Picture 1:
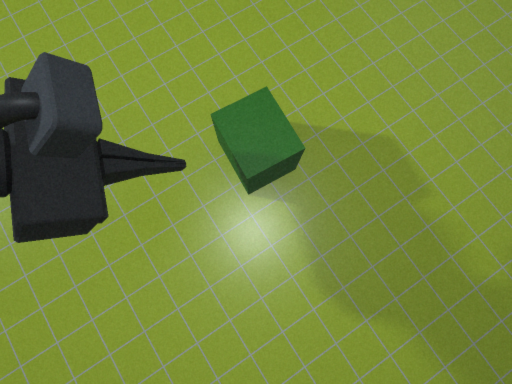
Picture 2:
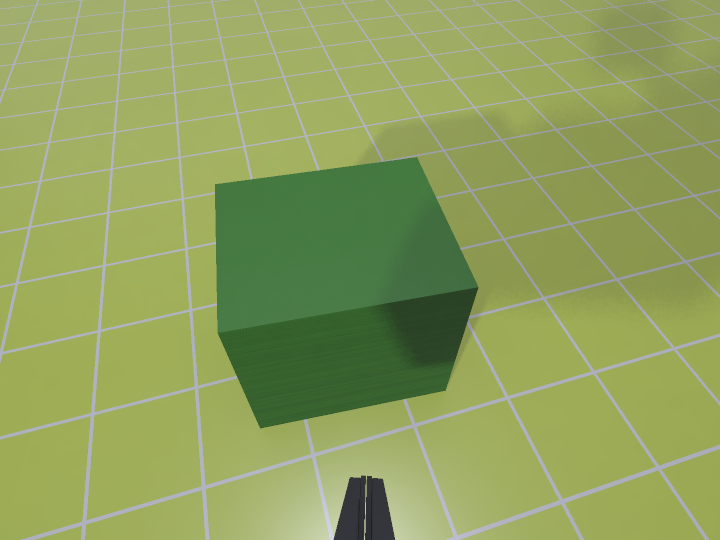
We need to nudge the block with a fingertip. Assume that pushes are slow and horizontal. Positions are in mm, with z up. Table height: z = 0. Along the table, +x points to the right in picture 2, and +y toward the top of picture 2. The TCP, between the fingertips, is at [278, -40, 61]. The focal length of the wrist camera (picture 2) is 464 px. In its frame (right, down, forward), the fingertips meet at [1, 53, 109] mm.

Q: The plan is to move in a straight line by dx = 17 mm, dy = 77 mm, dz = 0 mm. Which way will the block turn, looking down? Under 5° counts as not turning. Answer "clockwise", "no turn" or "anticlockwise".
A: anticlockwise
